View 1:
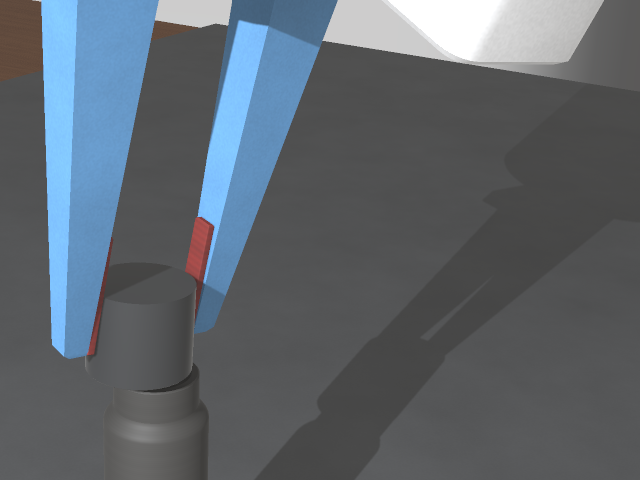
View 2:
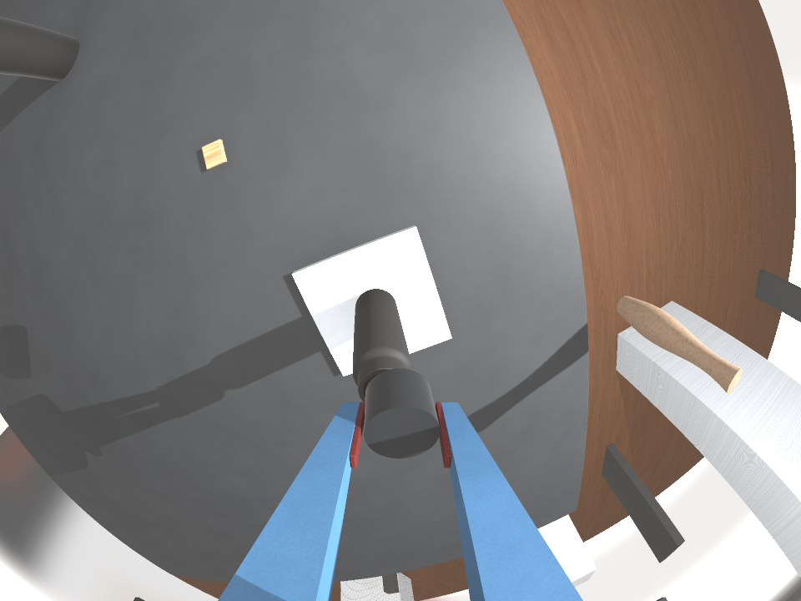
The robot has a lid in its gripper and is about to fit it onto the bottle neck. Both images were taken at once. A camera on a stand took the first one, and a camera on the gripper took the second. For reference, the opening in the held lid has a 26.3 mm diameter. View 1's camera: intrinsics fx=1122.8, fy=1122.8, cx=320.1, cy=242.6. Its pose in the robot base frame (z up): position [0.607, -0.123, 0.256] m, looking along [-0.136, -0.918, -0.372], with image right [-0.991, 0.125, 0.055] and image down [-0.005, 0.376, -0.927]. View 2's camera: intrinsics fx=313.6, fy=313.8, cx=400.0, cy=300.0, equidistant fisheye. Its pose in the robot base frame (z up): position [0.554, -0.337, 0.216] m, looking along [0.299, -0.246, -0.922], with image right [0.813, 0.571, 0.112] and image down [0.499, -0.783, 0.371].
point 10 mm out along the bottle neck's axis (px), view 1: (156, 340)
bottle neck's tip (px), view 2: (384, 390)
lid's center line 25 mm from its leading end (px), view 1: (141, 283)

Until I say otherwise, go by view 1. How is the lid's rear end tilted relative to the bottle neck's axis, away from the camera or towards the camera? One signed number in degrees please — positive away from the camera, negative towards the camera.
1

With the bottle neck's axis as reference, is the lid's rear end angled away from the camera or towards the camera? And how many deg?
away, 1°
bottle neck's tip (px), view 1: (156, 371)
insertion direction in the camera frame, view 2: [-0.11, -0.37, 0.92]

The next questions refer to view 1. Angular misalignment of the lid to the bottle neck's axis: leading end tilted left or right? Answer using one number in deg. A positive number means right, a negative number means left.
-2

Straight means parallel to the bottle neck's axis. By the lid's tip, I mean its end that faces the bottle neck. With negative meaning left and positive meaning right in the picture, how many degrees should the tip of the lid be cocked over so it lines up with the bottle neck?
2°
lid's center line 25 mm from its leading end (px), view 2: (402, 434)

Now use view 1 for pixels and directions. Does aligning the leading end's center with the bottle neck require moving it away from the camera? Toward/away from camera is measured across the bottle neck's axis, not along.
yes

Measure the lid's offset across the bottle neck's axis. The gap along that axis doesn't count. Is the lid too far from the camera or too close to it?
Too close to the camera, by 3.1 mm.
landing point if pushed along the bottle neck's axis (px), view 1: (139, 377)

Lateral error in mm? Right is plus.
-4.9 mm

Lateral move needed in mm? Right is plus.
4.9 mm
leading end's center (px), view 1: (139, 366)
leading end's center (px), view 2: (398, 394)
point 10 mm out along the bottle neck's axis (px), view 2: (386, 404)
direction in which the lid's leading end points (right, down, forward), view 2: [-0.07, -0.37, 0.92]
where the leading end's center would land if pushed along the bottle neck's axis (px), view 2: (397, 389)

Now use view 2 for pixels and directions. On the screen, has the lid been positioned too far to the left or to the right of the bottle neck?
It has been positioned too far to the right.

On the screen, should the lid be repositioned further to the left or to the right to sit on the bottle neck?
It should be repositioned further to the left.
